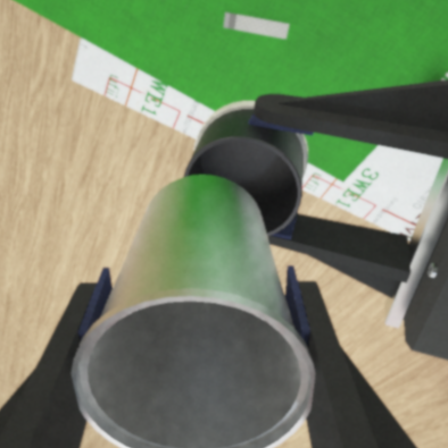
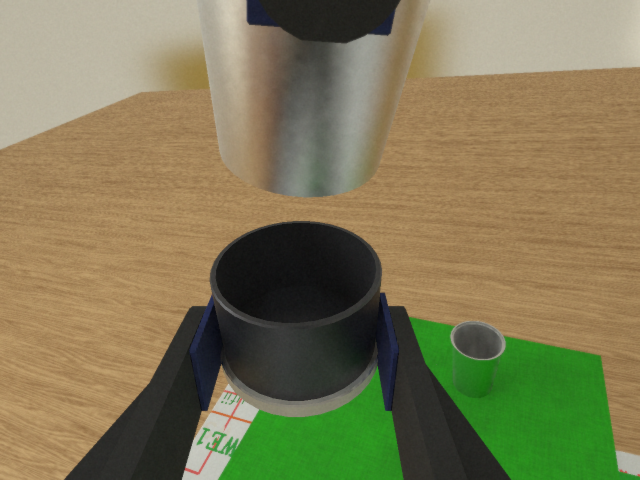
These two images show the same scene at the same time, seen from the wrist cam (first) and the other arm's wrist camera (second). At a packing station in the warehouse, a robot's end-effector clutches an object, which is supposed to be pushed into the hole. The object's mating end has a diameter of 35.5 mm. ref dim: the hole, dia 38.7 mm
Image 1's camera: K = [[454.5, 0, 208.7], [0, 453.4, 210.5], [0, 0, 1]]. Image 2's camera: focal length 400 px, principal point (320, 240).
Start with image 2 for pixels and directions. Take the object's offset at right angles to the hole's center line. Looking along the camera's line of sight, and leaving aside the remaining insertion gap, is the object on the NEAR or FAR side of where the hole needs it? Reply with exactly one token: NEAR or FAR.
FAR
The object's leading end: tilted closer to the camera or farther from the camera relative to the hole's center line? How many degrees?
farther, 10 deg
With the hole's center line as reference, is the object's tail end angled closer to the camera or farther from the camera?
closer
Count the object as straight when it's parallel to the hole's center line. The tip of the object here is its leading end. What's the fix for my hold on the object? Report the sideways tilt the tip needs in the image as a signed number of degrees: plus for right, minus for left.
6°
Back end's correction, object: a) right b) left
b
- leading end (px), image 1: (203, 229)
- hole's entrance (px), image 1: (241, 192)
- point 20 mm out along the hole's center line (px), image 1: (232, 225)
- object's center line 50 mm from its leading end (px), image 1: (195, 356)
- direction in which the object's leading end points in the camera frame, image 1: [0.02, -0.48, 0.88]
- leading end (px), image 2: (301, 148)
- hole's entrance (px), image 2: (296, 264)
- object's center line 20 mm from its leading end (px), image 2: (308, 55)
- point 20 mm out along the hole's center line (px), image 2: (292, 191)
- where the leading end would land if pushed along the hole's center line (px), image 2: (305, 245)
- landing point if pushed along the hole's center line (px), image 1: (218, 184)
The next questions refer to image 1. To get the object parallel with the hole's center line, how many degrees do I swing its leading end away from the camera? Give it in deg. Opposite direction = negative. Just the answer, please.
-8
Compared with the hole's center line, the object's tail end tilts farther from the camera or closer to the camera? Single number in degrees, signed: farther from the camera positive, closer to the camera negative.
-8
